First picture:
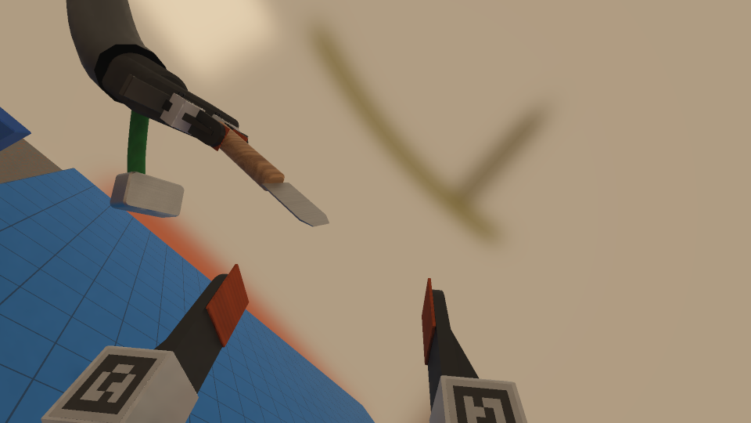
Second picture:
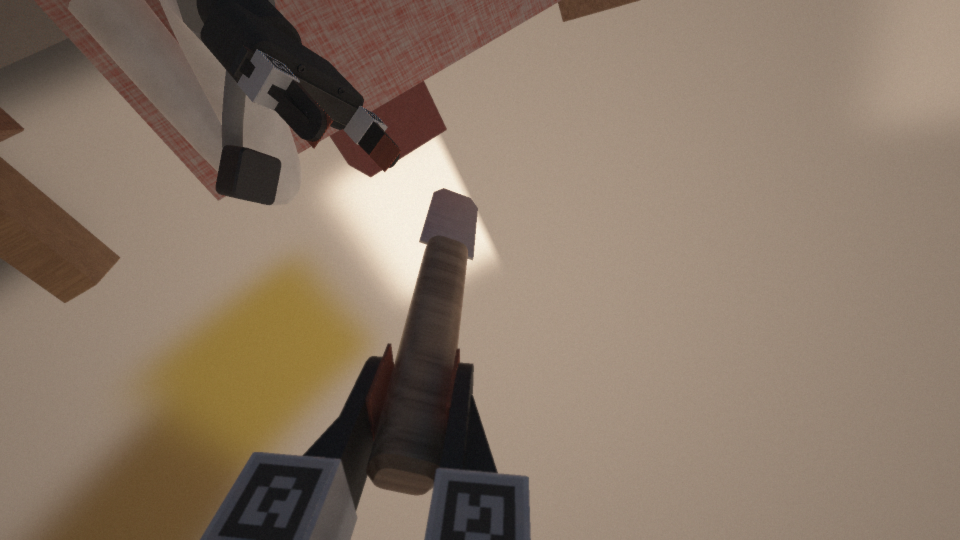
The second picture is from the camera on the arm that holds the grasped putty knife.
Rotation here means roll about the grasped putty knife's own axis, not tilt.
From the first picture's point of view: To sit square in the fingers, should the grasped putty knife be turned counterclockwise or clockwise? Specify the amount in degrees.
clockwise, 20°
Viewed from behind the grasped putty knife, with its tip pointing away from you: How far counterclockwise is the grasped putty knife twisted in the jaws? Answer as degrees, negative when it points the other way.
-20
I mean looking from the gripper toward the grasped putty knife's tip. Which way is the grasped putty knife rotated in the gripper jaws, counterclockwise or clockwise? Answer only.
clockwise
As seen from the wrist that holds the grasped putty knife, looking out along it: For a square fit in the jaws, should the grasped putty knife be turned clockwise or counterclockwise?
counterclockwise
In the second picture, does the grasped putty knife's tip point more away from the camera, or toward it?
away
